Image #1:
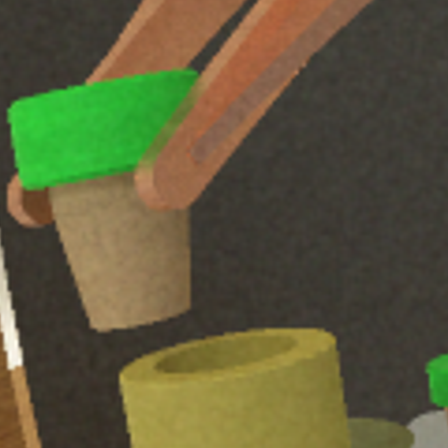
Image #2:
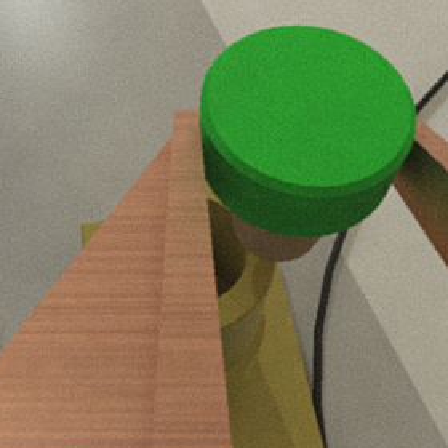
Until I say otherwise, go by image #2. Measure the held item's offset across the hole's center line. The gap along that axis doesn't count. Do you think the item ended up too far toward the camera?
No
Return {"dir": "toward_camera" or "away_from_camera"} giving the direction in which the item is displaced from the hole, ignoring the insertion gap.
{"dir": "away_from_camera"}
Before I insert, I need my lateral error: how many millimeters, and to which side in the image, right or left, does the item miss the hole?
15 mm, right
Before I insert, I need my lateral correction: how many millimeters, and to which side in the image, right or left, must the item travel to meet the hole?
15 mm, left
